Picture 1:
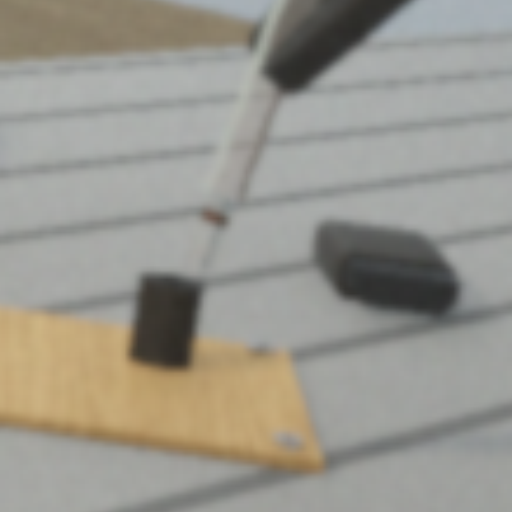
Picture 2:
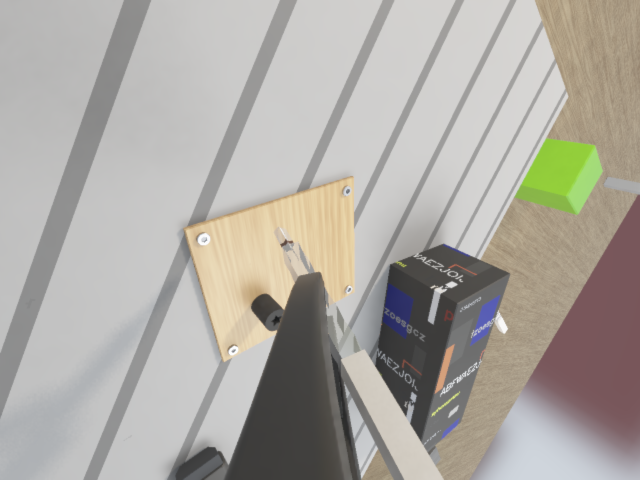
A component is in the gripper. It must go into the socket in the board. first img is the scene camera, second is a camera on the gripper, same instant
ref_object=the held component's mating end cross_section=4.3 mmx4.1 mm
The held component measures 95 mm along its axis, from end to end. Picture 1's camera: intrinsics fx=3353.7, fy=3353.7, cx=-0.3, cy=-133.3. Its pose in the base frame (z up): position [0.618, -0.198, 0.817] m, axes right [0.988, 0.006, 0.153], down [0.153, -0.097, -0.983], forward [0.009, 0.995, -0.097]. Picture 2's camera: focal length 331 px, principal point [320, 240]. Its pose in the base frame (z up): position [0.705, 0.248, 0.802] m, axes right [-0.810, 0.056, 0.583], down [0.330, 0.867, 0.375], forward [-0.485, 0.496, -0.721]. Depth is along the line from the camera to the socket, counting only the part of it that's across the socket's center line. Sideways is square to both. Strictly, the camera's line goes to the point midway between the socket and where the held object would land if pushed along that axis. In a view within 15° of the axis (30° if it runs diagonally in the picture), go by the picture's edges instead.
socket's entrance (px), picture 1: [172, 280]
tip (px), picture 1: [192, 276]
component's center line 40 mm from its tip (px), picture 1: [286, 28]
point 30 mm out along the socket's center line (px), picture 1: [201, 103]
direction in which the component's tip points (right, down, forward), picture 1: [-0.36, 0.93, -0.07]
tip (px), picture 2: [278, 229]
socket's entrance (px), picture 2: [276, 320]
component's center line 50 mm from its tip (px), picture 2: [345, 349]
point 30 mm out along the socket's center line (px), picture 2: [316, 365]
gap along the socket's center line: 11.5 mm
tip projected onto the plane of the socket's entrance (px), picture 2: [262, 218]
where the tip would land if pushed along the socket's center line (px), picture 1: [180, 350]

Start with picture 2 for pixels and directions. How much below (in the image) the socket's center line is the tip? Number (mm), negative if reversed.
-25.2

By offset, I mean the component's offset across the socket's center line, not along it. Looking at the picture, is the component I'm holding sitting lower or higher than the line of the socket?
higher

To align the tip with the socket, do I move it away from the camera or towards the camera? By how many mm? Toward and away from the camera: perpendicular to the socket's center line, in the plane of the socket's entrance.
away, 42.1 mm

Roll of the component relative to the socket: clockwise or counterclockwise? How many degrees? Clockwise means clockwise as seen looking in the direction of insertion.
Can't tell exactly from this view: somewhere between 24° clockwise and 10° counterclockwise. I'd look again from closer, or from another side.

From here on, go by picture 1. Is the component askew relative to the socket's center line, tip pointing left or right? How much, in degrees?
left, 12°

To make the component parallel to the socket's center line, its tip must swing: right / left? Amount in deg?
right, 12°
